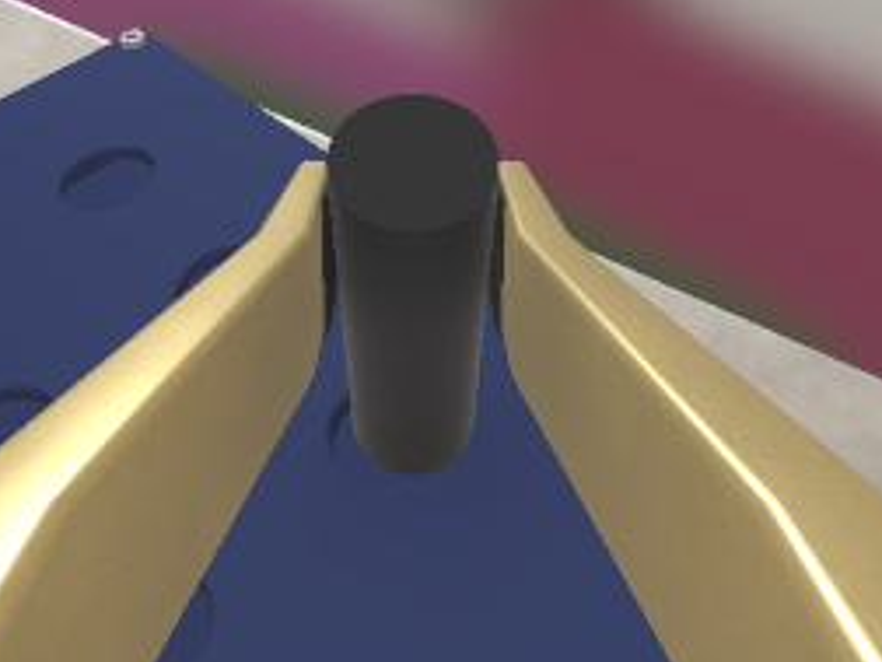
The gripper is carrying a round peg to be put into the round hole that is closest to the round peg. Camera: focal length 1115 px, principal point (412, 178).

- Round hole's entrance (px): (392, 427)
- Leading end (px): (412, 417)
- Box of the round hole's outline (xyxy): [330, 378, 454, 480]
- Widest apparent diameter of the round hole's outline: 126 px
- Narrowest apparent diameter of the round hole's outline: 101 px
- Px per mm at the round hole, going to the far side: 4.7
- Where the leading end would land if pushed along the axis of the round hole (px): (415, 427)

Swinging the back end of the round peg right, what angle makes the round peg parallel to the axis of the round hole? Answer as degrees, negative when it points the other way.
-4.4

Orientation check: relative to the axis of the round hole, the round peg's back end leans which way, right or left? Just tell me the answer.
Right

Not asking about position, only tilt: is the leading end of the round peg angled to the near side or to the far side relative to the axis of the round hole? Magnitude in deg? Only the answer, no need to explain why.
Far side, 14.7 degrees

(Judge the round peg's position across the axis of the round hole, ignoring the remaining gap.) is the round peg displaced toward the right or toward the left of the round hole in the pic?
toward the right
